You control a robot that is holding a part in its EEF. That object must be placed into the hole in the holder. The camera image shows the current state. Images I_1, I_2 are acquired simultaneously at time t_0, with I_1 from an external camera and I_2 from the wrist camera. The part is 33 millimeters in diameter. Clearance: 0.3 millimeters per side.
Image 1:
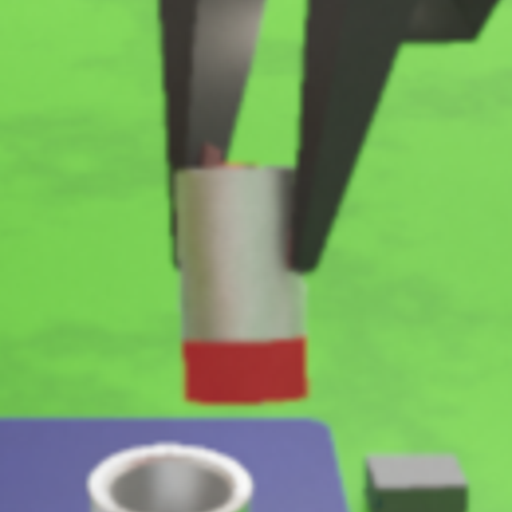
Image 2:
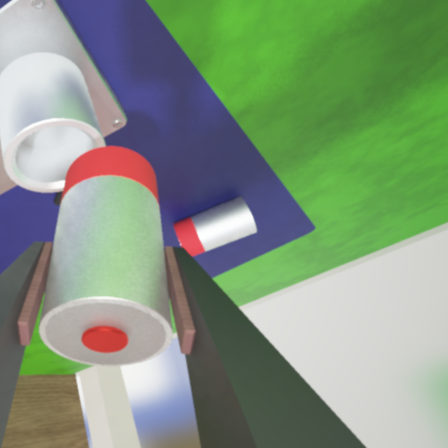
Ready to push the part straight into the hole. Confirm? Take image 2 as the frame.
No. Tilt the part's tail end 13° right and 16° away from the camera, pivoting on its tip. Shift the part 18.0 mm left and 8.8 mm away from the camera. Then guide it straight in.
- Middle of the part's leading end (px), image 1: (246, 399)
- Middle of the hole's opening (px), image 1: (169, 484)
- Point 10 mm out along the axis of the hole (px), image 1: (170, 451)
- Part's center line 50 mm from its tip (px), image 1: (238, 210)
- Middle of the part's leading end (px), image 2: (110, 185)
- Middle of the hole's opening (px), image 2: (56, 160)
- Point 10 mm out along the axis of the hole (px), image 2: (60, 178)
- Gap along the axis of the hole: 26.4 mm
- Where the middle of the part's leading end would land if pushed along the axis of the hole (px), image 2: (94, 134)
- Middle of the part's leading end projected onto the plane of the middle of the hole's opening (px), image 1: (244, 489)

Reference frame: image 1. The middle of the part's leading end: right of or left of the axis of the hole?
Right

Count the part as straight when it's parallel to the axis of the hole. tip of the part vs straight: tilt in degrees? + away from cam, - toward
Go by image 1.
-21°
